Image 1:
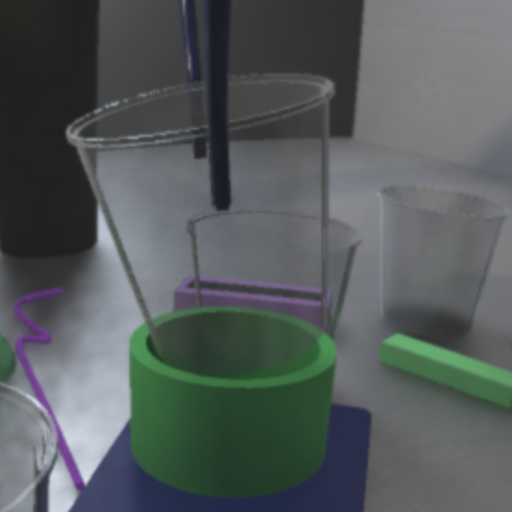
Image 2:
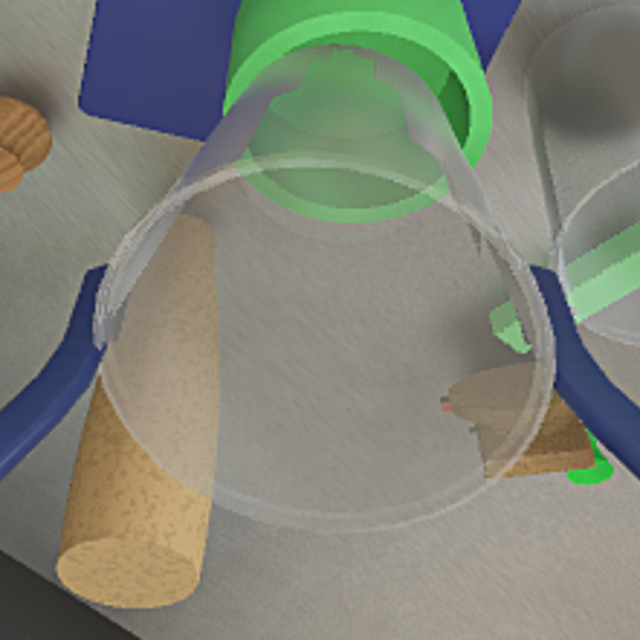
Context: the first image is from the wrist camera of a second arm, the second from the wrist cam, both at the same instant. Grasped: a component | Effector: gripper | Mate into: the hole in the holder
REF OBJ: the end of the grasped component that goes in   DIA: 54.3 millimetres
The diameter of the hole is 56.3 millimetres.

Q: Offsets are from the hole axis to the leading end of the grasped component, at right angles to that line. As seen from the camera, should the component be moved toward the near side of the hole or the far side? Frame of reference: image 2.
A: near
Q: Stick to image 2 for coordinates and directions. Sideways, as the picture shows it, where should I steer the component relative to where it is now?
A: Further right
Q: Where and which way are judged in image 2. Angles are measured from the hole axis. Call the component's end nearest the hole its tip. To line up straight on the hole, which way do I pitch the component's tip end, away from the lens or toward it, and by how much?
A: Toward the lens, 13°
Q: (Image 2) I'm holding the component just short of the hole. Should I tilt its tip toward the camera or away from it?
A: Toward the camera.
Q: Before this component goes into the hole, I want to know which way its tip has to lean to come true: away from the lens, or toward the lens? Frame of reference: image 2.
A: Toward the lens
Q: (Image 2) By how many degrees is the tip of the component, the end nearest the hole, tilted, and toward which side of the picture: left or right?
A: 4° to the right
